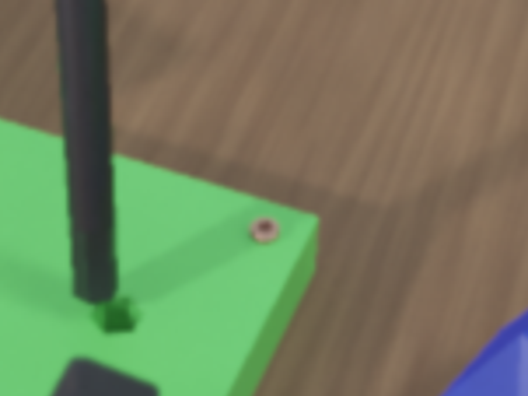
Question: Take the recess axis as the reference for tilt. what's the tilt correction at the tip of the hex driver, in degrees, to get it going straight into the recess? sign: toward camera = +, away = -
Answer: -22°
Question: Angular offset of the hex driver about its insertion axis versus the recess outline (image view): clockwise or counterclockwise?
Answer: counterclockwise
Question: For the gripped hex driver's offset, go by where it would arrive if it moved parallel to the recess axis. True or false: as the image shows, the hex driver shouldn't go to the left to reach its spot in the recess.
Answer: True
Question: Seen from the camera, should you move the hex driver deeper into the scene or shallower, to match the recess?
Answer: Shallower
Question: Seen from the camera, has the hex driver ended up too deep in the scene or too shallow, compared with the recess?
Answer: Too deep
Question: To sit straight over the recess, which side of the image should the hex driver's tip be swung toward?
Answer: Right
